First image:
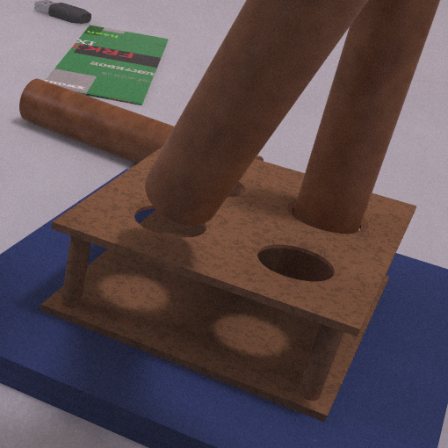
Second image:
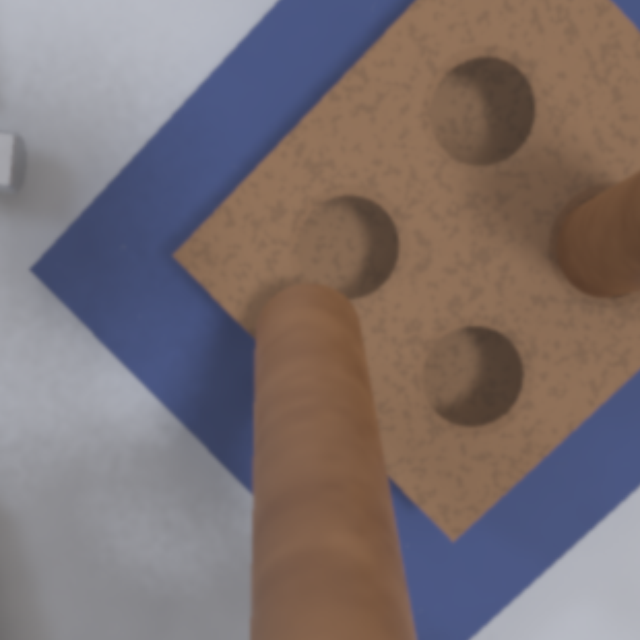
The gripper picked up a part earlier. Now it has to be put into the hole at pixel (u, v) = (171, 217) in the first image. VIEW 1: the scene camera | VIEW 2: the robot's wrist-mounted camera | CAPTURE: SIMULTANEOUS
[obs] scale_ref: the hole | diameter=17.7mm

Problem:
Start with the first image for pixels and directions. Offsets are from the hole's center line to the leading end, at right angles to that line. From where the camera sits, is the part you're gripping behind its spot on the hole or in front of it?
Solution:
In front
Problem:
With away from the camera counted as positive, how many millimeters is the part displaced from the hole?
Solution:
-16 mm
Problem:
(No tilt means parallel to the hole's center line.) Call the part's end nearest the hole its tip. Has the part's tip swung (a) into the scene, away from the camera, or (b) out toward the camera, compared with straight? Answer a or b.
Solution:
a
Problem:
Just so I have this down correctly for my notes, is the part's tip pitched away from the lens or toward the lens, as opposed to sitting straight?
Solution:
Away
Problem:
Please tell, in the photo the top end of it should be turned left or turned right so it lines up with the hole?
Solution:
left
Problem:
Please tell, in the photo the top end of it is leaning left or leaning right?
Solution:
right
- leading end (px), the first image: (181, 193)
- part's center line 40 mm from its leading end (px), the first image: (271, 52)
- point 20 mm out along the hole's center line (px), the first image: (188, 138)
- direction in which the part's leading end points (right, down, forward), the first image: [-0.27, 0.48, 0.83]
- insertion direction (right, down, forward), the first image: [-0.12, 0.83, 0.54]
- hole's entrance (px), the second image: (348, 247)
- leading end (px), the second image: (308, 332)
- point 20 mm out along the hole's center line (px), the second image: (354, 231)
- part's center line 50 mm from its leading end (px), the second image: (322, 512)
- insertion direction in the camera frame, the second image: [0.07, -0.15, 0.99]
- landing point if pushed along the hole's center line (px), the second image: (307, 335)
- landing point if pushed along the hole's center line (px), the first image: (169, 247)
